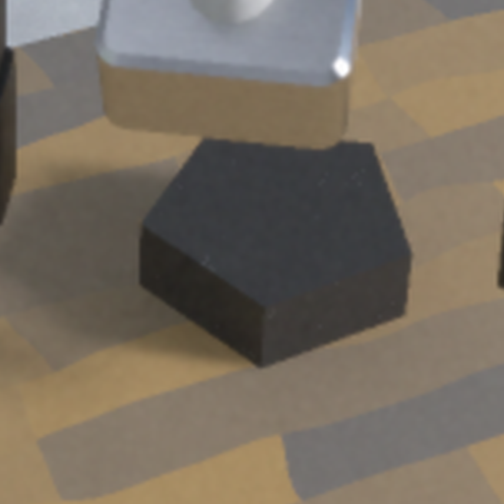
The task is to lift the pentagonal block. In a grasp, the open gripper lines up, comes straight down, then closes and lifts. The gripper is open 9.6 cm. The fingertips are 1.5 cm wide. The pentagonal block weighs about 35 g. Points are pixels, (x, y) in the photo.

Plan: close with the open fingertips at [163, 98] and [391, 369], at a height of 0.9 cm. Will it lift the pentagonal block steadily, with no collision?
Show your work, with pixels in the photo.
Way in: clear.
The fingers overlap it by 0.9 cm from their tips.
Width at the pads: 5.3 cm
Once gripped, the pads press on it head-on.
Weight: about 35 g
Center of mass: [278, 240], 0.3 cm horizontally from the middle of where it's gripped
The pads can hold that.
Answer: Yes
